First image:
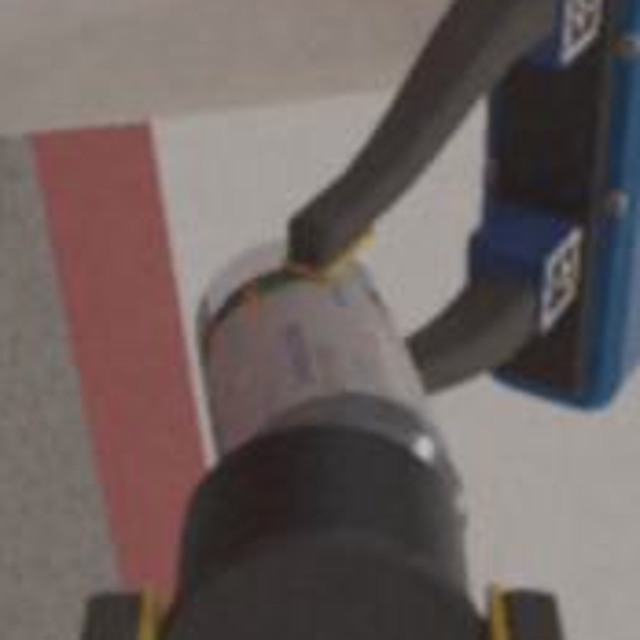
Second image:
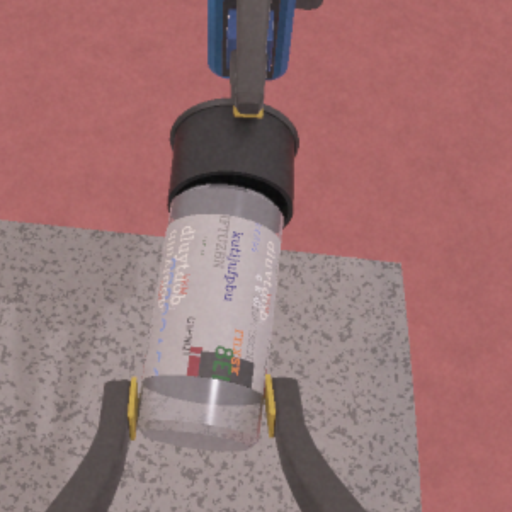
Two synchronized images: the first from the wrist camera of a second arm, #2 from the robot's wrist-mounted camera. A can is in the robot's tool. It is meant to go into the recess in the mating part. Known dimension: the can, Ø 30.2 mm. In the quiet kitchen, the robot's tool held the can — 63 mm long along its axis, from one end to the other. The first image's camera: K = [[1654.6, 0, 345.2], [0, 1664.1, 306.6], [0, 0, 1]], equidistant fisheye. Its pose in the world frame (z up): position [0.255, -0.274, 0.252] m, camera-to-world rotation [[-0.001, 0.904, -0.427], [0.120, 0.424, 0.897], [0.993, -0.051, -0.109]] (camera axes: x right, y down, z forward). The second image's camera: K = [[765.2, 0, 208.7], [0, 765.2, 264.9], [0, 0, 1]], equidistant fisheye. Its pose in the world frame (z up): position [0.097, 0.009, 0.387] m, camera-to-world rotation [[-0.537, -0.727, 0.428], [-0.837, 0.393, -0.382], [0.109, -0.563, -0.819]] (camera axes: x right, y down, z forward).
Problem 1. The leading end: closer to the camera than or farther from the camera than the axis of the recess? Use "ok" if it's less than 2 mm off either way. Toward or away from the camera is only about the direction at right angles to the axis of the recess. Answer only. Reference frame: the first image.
ok
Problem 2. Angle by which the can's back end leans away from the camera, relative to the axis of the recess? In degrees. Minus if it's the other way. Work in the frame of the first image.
4
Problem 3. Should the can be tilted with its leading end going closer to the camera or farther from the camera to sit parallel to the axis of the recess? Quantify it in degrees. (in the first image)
4° farther
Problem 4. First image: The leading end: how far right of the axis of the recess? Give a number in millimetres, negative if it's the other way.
3.8
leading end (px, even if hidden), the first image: x=352, y=536
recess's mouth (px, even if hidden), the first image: x=321, y=542
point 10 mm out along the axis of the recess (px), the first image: x=321, y=495
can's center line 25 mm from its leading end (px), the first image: x=323, y=438
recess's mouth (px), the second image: x=230, y=209
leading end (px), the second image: x=227, y=207
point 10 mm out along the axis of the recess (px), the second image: x=228, y=240
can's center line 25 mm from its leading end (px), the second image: x=215, y=295
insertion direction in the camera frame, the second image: [0.06, -0.87, 0.50]
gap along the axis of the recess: 2.2 mm
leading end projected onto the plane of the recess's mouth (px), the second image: x=228, y=201
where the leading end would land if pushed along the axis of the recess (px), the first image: x=353, y=546
